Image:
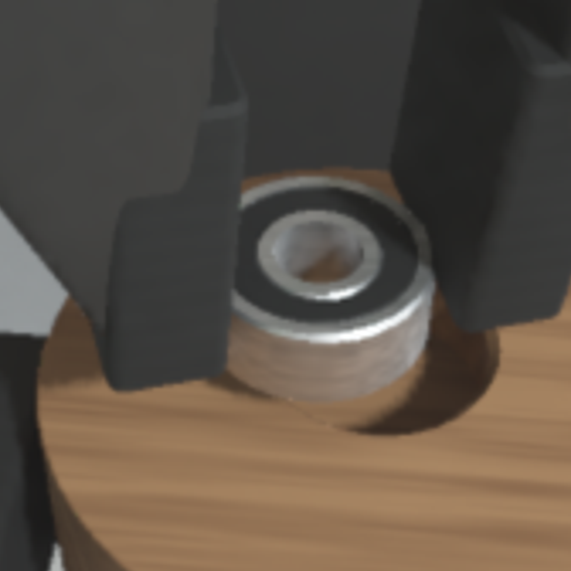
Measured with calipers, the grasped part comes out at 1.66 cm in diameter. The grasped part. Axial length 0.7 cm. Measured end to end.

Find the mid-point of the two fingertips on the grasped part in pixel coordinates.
(312, 265)

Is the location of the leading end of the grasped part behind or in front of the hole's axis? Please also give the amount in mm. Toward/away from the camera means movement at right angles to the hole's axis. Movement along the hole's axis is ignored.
in front, 2 mm

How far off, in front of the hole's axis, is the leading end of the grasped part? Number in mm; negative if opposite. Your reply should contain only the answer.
2

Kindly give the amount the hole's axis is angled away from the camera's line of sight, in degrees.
42°

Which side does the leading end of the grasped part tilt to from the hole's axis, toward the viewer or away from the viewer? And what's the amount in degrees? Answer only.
toward, 1°

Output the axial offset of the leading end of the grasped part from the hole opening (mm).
4 mm

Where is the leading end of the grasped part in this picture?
(315, 316)

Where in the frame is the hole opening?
(378, 340)

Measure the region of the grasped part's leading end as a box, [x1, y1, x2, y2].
[202, 239, 427, 402]

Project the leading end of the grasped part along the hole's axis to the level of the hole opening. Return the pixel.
(313, 351)

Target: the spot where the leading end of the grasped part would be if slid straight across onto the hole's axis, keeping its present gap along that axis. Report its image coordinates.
(381, 305)
